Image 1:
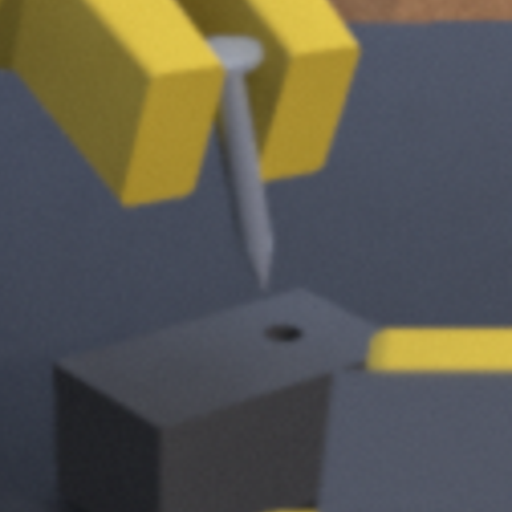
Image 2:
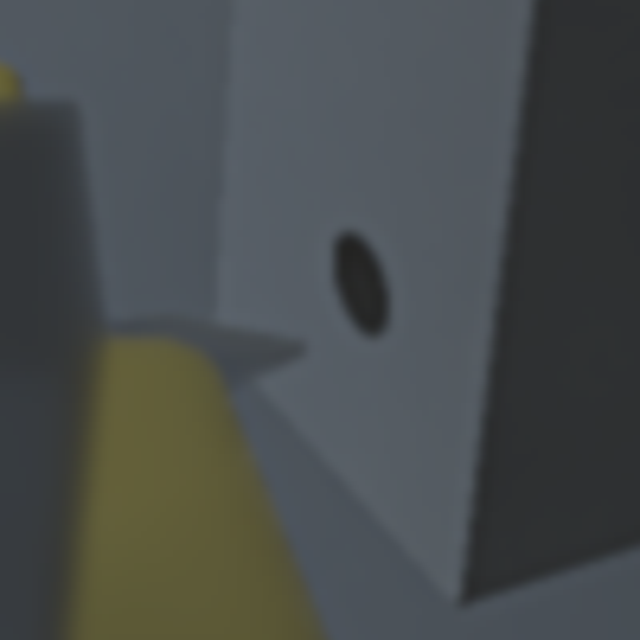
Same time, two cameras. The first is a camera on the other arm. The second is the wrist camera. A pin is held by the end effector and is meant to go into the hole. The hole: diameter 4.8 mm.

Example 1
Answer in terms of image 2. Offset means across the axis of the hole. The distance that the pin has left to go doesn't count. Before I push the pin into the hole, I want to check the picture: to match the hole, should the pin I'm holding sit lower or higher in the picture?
higher

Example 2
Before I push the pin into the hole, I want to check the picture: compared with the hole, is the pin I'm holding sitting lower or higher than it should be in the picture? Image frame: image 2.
lower

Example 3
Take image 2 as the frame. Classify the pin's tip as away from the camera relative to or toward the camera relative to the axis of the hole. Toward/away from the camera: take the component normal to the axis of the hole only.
Toward

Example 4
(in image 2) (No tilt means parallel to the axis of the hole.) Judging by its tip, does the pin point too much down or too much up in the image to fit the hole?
down

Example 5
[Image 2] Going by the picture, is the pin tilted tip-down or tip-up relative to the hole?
tip-down

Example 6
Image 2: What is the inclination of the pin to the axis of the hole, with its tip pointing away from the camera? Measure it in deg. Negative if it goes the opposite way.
9

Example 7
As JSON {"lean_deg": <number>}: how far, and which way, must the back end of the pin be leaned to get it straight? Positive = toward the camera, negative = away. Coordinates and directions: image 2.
{"lean_deg": -9}
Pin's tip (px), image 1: [263, 289]
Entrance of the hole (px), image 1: [283, 333]
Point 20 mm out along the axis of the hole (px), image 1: [288, 182]
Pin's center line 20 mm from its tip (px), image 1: [237, 144]
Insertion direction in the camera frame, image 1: [-0.09, 0.87, 0.49]
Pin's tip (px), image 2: [303, 348]
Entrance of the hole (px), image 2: [360, 284]
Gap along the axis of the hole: 0.0048 m
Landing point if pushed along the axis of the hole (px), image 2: [404, 317]
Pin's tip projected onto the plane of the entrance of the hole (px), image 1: [262, 324]

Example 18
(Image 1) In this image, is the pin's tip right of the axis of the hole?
No

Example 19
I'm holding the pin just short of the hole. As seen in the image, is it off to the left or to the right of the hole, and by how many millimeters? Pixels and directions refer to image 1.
To the left, 2.6 mm
